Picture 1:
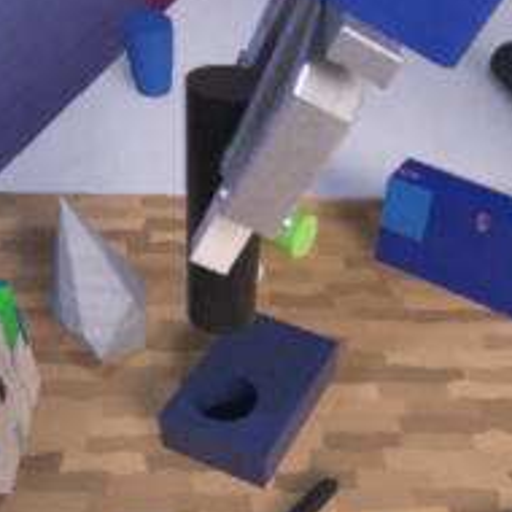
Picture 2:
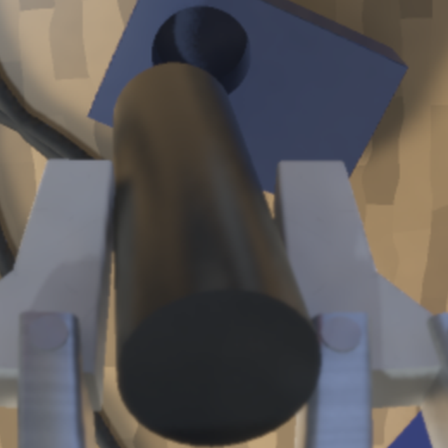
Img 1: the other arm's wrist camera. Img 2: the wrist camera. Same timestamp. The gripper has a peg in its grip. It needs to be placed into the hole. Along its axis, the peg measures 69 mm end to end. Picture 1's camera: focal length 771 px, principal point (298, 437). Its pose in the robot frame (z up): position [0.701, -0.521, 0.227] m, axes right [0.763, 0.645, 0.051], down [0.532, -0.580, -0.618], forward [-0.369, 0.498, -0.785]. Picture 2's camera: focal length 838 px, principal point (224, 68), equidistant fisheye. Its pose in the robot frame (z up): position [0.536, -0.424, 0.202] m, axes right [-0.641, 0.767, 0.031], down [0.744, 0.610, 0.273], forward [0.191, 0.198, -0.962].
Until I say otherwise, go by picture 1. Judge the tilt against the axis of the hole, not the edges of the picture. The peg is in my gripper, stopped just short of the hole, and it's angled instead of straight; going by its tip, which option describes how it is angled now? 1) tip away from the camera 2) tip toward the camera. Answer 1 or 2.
2
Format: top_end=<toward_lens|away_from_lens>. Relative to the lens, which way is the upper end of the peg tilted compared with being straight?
top_end=away_from_lens
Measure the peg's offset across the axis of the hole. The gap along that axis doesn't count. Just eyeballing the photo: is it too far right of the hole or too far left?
It's too far left.
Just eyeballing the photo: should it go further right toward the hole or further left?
It should go further right.
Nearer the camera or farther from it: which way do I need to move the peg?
Farther from it.
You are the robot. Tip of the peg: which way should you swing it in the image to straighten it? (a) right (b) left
a
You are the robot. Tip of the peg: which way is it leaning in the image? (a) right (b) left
b
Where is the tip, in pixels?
(221, 312)
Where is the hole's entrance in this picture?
(226, 397)
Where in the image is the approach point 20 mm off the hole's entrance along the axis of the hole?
(224, 358)
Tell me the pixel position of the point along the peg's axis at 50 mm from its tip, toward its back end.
(226, 158)
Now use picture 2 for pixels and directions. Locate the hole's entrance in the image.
(201, 54)
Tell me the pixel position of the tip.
(173, 120)
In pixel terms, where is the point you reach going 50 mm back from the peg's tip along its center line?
(201, 273)
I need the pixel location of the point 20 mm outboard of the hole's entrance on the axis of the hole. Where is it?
(201, 80)
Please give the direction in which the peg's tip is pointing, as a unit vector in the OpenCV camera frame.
[-0.12, -0.32, 0.94]
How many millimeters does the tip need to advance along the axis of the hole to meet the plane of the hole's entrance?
45 mm
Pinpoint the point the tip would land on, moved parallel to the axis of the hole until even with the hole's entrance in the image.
(178, 54)
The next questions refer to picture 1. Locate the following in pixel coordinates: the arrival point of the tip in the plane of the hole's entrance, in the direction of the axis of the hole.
(224, 408)
